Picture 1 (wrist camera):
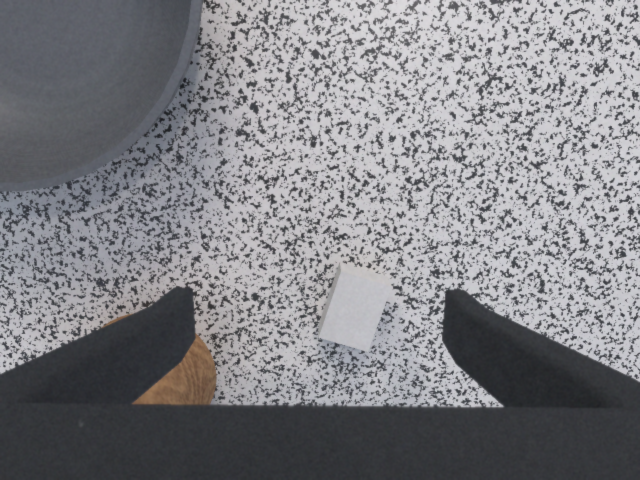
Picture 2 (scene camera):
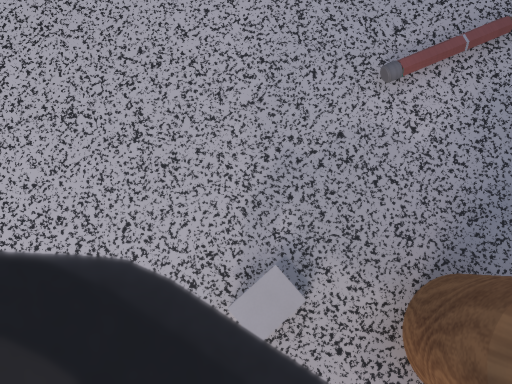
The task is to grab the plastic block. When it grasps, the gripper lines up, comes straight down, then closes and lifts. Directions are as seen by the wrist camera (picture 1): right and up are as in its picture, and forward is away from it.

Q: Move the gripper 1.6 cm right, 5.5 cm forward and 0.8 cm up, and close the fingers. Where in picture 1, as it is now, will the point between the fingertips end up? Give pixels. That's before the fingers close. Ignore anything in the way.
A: (356, 277)

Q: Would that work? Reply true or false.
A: true

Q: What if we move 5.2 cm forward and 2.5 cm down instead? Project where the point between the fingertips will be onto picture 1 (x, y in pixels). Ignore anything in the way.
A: (319, 353)

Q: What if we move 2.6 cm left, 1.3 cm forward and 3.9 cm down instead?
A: (243, 424)

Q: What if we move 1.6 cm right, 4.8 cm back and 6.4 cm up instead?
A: (390, 55)
